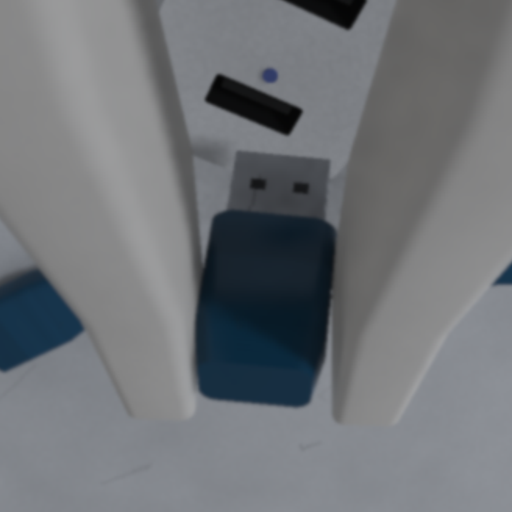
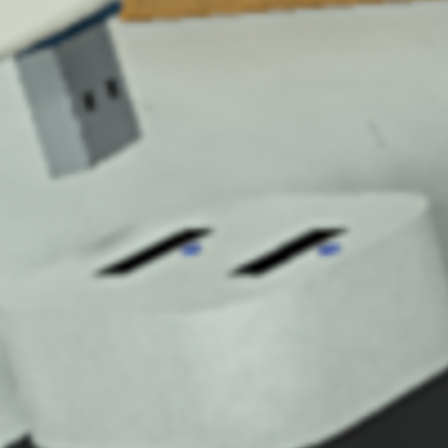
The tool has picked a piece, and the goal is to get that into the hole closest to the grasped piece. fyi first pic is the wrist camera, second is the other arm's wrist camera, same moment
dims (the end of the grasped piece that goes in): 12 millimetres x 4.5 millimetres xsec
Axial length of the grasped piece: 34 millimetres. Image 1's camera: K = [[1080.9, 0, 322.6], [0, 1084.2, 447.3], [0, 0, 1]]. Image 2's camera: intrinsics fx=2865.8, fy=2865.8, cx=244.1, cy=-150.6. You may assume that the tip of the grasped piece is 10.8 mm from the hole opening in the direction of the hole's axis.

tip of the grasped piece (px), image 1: [283, 166]
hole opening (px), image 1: [254, 105]
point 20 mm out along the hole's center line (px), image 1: [244, 208]
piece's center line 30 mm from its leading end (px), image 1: [258, 355]
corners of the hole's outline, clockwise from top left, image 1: [217, 72], [304, 109], [288, 137], [203, 101]
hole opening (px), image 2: [153, 252]
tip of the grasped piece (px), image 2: [98, 158]
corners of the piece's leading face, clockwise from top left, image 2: [49, 180], [103, 148], [144, 137], [92, 169]
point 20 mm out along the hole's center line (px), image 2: [99, 50]
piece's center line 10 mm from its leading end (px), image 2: [66, 56]
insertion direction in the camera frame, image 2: [0.25, 0.96, 0.11]
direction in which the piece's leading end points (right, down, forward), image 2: [0.29, 0.95, 0.04]
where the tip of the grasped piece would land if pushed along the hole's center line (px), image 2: [127, 268]
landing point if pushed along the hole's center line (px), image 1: [286, 113]

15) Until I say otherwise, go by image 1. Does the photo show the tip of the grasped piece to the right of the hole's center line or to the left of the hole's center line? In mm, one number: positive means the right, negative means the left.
4.4

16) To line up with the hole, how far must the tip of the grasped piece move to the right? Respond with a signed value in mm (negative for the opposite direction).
-4.4

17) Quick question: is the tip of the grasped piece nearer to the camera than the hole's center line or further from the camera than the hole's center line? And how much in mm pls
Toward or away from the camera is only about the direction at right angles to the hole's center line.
further, 0.7 mm

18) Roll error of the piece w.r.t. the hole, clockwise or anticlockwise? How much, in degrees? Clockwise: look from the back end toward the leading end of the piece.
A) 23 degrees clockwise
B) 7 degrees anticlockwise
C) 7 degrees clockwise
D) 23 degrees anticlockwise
D

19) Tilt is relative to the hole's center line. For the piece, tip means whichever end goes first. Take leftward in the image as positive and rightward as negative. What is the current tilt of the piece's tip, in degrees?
-3°

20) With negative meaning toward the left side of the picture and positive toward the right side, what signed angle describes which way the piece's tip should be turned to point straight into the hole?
-3°

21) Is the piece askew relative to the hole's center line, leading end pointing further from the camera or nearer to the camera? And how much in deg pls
nearer, 4 degrees

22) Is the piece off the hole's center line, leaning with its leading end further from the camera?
no

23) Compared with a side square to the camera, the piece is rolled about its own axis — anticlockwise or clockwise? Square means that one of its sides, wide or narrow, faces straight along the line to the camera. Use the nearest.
anticlockwise
